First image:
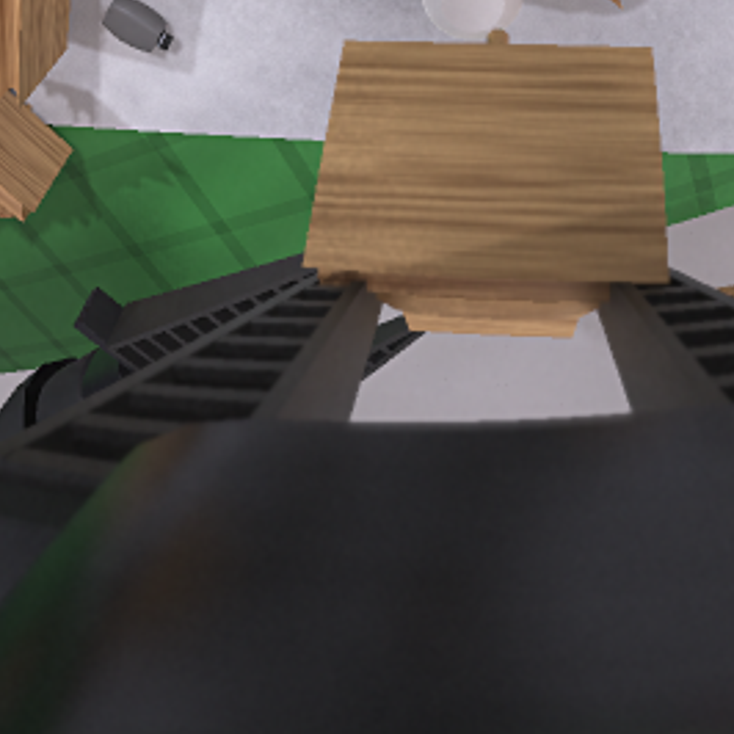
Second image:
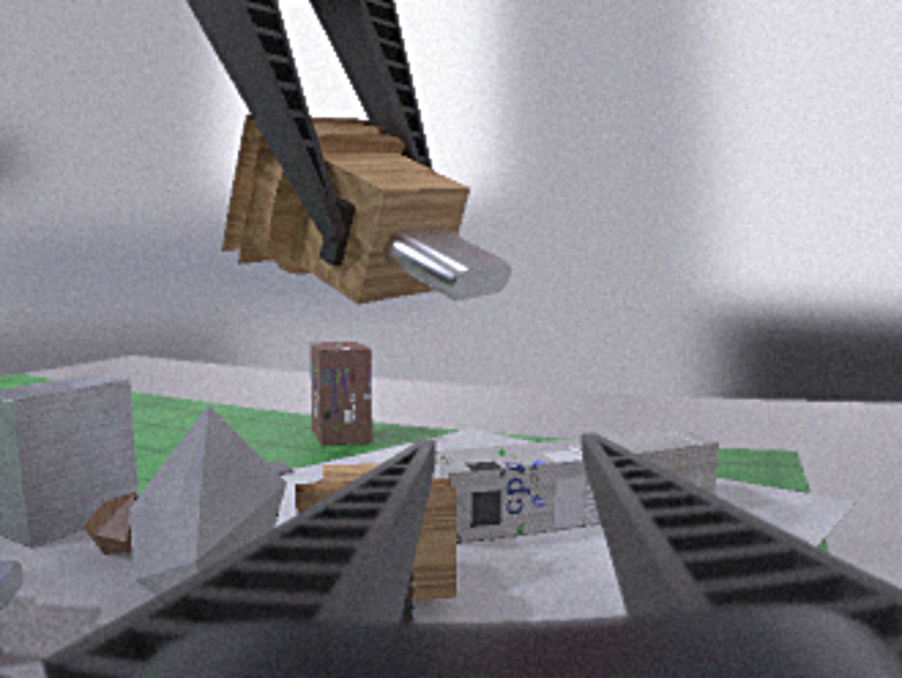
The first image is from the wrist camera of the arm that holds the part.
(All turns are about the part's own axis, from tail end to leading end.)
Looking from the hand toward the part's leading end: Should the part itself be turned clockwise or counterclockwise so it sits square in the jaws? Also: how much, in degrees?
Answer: 5° counterclockwise
